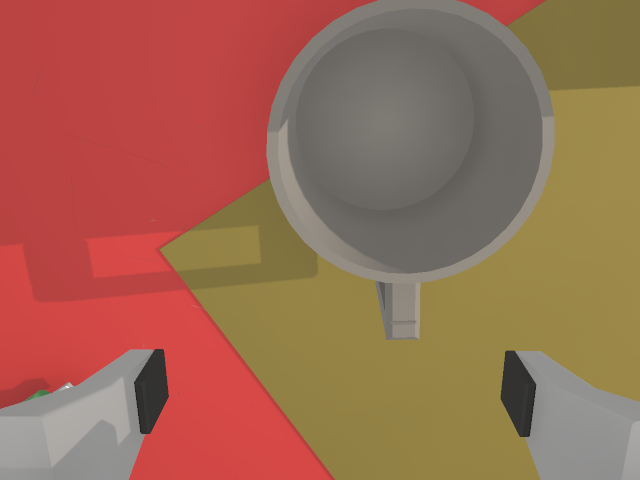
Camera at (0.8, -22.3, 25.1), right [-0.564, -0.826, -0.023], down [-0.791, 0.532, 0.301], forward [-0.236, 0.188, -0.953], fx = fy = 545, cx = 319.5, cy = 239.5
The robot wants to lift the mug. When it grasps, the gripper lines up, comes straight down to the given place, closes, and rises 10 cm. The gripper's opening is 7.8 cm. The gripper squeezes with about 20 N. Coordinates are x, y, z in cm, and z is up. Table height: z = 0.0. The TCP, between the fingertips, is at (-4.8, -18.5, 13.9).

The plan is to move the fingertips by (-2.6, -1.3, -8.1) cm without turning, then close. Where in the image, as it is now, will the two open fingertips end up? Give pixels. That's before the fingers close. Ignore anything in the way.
(297, 293) and (502, 294)

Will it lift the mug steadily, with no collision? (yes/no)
yes
